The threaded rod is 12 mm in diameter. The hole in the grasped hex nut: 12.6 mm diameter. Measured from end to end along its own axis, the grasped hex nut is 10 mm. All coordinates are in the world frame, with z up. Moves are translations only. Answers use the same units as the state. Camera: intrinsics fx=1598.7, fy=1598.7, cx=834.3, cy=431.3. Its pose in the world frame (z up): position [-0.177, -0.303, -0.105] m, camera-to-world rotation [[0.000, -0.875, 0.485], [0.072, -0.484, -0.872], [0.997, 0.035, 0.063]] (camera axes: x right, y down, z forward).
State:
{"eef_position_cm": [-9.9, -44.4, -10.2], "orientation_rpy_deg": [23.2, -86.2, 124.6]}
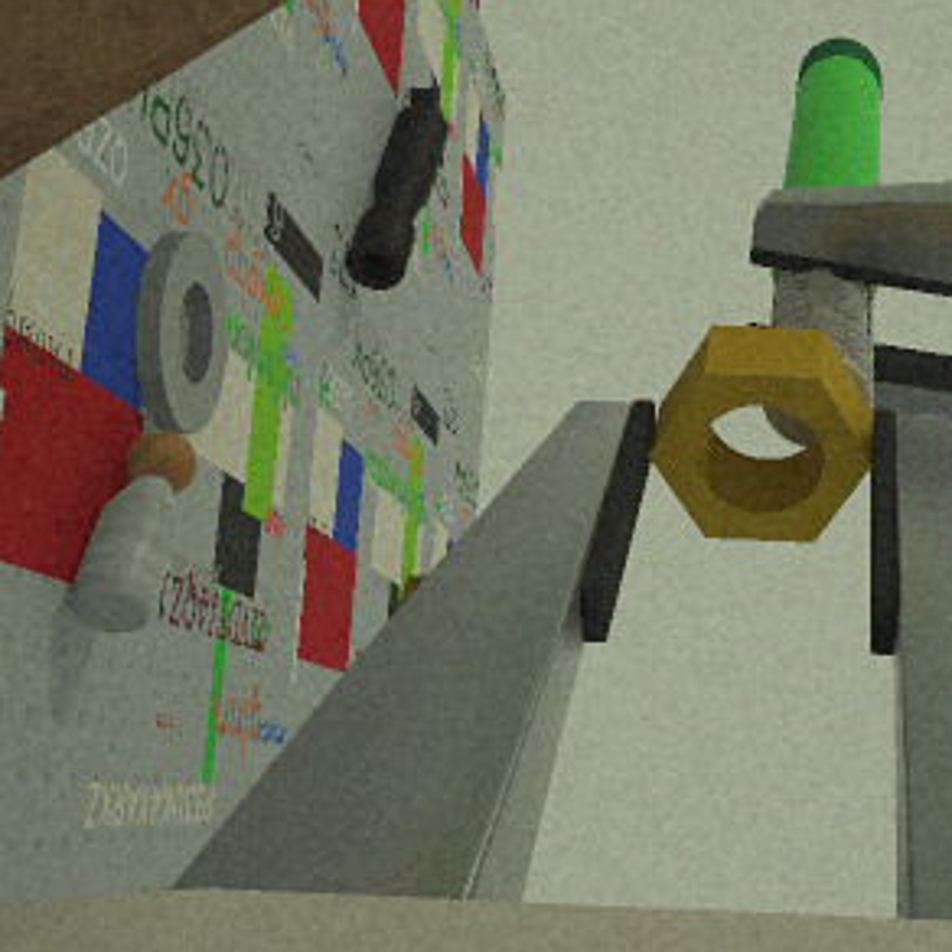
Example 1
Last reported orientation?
[23.2, -86.2, 124.6]
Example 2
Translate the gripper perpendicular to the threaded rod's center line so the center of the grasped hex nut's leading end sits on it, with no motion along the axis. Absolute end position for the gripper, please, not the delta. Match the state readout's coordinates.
[-9.9, -44.3, -9.7]
